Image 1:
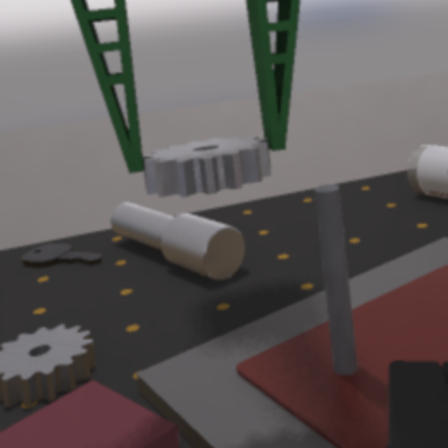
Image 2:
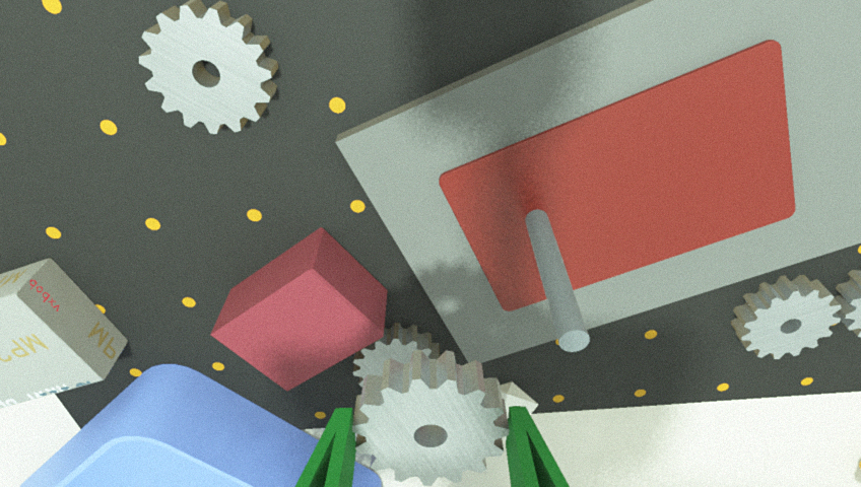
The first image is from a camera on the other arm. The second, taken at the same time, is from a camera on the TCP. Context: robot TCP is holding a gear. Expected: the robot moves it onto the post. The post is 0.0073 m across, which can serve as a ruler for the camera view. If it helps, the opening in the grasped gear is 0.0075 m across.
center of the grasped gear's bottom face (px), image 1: (209, 180)
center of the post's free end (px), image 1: (326, 188)
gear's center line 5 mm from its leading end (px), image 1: (207, 162)
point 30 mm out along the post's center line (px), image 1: (316, 88)
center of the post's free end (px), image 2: (574, 341)
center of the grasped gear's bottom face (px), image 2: (430, 405)
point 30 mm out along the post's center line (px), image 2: (608, 450)
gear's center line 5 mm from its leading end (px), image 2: (430, 422)
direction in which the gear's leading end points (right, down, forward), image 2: [-0.01, -0.51, 0.86]
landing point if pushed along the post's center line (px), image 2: (430, 371)
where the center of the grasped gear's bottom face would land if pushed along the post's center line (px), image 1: (213, 218)
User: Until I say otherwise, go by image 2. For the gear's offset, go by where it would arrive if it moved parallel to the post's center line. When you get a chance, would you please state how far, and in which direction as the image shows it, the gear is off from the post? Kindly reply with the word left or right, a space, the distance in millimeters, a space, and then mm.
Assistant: left 36.0 mm
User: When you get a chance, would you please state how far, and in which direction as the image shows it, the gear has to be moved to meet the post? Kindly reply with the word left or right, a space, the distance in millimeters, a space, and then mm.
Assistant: right 36.0 mm
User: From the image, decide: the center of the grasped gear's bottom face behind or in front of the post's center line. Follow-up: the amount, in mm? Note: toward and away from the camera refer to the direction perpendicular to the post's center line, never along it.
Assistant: 4.0 mm behind
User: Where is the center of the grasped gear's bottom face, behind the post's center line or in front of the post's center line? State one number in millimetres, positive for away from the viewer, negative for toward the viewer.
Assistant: 4.0
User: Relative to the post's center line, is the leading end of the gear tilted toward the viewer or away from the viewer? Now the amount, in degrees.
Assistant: 4° away
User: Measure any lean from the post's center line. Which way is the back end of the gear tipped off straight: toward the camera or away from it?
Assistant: The back end is tipped toward the camera.
